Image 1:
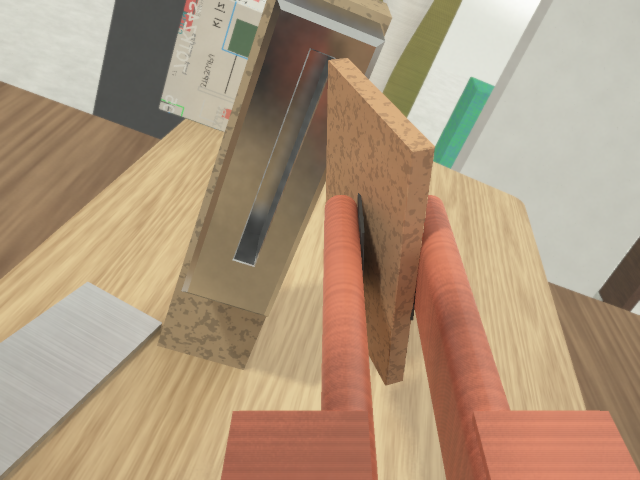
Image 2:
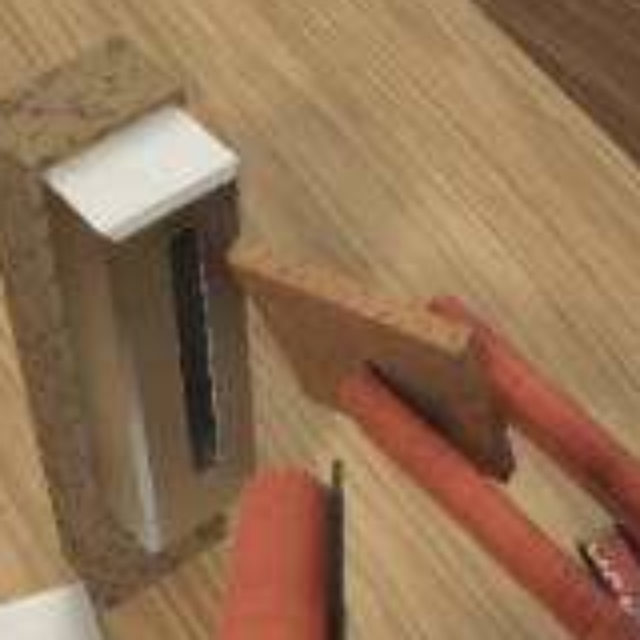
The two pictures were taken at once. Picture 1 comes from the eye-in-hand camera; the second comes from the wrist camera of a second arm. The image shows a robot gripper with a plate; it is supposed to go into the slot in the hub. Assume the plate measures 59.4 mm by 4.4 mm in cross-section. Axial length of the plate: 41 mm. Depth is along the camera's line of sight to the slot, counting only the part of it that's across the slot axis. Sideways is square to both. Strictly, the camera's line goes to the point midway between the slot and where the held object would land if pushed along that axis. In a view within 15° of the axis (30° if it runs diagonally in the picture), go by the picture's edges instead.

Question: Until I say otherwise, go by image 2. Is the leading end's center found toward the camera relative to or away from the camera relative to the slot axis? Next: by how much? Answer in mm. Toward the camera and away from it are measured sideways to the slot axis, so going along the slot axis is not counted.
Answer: Away, 0.7 mm

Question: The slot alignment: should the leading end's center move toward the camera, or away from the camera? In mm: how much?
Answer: Toward, 0.7 mm

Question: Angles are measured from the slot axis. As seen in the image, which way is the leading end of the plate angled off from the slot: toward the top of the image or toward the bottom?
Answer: bottom

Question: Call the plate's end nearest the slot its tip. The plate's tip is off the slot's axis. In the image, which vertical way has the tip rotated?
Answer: Down

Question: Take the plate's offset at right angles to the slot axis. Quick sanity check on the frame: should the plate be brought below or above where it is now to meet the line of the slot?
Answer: Below

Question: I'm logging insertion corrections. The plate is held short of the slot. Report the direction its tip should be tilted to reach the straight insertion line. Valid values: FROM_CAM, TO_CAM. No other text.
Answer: FROM_CAM

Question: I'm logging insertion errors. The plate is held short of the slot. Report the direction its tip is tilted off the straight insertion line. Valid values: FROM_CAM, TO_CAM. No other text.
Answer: TO_CAM

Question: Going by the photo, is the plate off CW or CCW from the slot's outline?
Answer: It's off 21° CCW.

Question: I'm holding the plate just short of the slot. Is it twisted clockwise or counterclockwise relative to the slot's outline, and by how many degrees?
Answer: Counterclockwise, 21 degrees.

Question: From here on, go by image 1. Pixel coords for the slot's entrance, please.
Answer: [279, 168]

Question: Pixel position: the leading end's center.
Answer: [334, 177]

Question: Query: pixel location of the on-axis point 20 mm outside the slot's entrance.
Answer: [273, 206]

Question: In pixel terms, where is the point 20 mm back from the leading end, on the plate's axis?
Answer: [366, 223]

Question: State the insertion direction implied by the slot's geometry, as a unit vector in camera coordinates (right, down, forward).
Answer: [0.00, -0.52, 0.85]

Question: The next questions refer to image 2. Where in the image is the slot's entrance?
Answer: [196, 359]

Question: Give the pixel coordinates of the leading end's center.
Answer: [276, 324]

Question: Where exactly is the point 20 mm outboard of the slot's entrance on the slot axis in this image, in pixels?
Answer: [267, 430]

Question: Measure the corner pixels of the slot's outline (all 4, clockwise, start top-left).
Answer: [168, 241], [197, 224], [220, 460], [195, 476]

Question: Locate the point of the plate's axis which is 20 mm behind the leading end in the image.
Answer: [379, 367]

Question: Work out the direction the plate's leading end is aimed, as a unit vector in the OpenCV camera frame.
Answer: [-0.87, -0.40, 0.27]

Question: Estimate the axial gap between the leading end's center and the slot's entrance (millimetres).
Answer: 6.3 mm

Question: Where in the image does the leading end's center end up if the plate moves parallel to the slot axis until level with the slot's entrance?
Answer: [253, 303]

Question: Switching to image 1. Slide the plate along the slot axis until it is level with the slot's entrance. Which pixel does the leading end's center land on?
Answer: [334, 166]

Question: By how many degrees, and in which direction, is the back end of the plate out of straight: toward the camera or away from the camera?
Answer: 5°, away from the camera
